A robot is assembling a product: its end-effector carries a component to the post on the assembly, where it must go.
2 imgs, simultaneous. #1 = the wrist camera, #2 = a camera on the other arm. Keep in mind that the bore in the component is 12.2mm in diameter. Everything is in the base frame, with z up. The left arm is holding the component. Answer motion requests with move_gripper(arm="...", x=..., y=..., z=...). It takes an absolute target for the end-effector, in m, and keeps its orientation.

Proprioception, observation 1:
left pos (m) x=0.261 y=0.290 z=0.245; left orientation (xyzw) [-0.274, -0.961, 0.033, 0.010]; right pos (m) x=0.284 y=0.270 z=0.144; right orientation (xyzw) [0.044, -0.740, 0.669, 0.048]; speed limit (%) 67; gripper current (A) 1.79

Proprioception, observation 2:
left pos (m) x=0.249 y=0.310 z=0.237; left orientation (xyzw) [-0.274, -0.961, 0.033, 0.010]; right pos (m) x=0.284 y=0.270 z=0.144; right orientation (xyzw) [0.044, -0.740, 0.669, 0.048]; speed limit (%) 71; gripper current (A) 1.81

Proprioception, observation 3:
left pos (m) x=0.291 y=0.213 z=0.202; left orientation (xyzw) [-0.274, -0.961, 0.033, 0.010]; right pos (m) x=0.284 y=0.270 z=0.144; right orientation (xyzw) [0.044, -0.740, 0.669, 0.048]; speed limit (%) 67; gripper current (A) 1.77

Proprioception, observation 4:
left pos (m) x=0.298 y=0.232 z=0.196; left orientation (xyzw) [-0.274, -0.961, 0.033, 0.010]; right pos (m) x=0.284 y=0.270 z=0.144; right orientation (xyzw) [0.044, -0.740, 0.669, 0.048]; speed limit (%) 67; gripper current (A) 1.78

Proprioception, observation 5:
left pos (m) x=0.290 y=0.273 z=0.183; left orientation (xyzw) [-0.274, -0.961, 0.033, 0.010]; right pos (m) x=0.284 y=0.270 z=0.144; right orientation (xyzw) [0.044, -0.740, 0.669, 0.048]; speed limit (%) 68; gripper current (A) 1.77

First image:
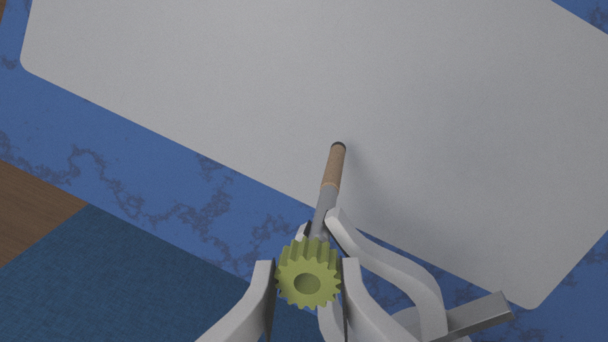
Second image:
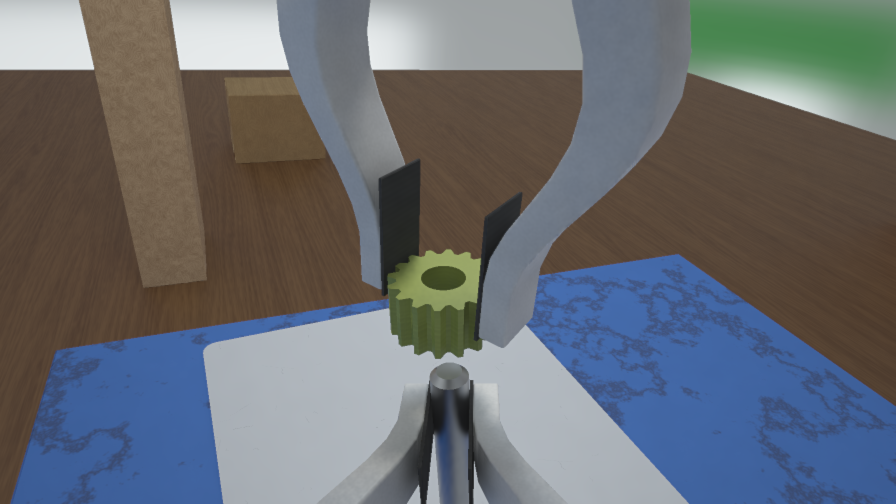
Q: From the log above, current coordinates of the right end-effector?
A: x=0.284 y=0.270 z=0.144
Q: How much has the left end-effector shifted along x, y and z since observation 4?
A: x=-0.008 y=0.041 z=-0.013
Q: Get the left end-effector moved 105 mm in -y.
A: move_gripper(arm="left", x=0.290, y=0.168, z=0.183)
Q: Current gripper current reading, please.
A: 1.77 A
